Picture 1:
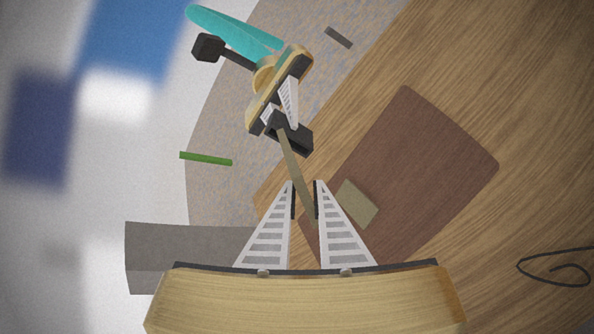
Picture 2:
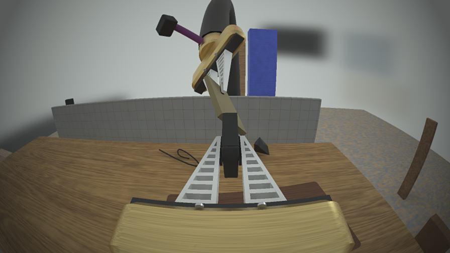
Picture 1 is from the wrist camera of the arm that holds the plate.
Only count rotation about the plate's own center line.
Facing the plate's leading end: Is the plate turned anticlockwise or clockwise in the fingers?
Clockwise
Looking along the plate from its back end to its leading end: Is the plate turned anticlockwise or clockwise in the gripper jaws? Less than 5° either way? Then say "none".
Anticlockwise
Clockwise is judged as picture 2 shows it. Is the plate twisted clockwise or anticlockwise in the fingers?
Clockwise
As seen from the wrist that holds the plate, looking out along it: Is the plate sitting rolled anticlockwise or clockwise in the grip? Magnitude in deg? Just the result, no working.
Anticlockwise, 17.8°
